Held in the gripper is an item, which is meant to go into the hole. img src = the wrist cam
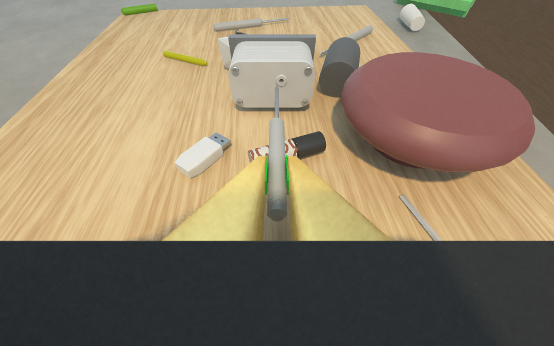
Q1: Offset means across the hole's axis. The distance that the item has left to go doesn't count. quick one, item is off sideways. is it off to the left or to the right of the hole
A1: to the left
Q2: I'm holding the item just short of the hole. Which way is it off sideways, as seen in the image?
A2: Left.
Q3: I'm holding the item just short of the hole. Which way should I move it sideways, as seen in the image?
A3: Right.
